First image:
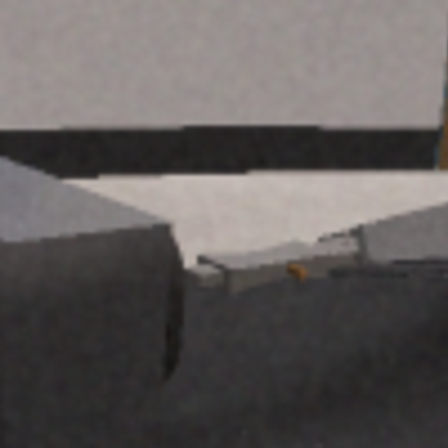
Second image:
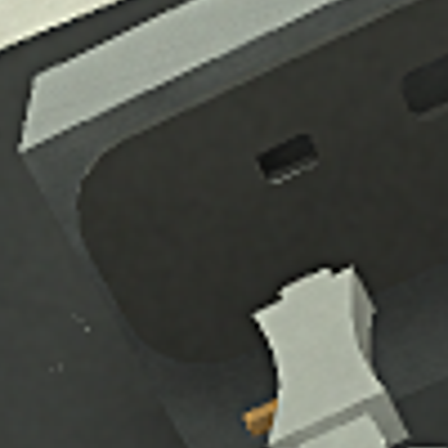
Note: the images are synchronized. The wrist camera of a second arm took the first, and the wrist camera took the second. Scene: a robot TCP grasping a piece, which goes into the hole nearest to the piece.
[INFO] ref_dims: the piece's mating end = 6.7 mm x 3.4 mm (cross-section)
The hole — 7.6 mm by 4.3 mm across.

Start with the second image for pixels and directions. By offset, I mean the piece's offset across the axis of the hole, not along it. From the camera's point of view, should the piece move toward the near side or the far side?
Toward the near side.
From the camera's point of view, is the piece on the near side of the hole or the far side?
The far side.
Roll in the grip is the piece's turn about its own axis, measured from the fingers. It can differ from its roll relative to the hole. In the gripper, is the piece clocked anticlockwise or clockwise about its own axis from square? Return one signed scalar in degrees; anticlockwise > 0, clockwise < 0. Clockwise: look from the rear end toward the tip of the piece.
28
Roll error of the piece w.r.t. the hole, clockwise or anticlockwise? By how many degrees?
Anticlockwise, 2°
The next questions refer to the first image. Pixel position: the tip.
[192, 277]
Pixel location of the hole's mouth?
[101, 252]
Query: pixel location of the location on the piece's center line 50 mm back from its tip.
[348, 251]
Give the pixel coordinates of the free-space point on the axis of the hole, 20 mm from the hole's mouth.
[175, 243]
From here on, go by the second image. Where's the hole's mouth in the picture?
[287, 159]
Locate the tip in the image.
[309, 289]
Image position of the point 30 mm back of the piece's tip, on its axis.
[332, 407]
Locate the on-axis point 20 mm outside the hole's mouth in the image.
[303, 215]
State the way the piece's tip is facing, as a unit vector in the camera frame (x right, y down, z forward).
[0.03, -0.31, 0.95]
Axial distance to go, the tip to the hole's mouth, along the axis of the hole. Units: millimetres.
23 mm
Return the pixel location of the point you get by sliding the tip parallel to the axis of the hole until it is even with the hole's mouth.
[291, 217]
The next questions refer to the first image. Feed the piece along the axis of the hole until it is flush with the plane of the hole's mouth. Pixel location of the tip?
[108, 290]
